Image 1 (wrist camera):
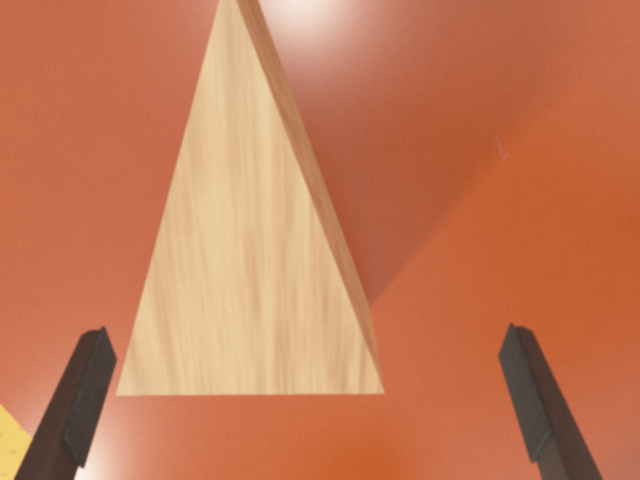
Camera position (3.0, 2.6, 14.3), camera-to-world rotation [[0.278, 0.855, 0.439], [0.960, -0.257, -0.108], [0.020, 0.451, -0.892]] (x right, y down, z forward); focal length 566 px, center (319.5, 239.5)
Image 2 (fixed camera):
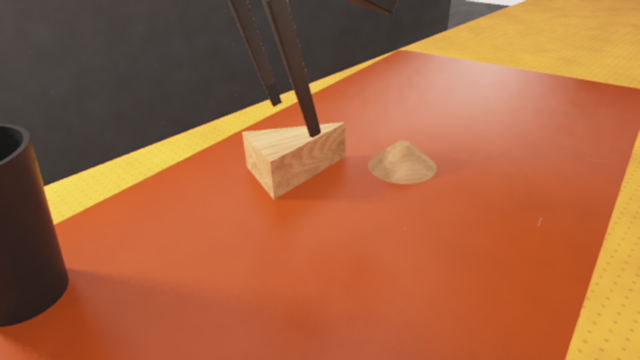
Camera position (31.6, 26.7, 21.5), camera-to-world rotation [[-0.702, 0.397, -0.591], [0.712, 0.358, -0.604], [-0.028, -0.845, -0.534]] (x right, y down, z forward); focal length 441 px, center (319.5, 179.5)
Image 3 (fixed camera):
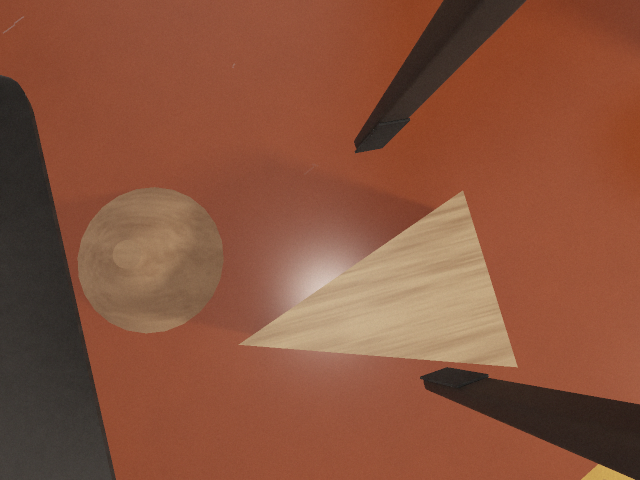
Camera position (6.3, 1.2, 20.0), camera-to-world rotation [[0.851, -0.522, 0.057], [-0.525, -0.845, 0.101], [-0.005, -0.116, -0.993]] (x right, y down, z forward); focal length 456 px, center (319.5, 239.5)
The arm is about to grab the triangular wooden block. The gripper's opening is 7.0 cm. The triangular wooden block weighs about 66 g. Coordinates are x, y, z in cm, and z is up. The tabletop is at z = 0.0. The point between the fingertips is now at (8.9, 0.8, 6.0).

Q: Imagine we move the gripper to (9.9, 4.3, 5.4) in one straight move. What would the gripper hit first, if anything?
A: Nothing

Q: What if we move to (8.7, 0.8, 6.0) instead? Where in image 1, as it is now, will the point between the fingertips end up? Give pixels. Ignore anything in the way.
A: (305, 332)

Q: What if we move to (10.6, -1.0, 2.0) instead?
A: (261, 311)
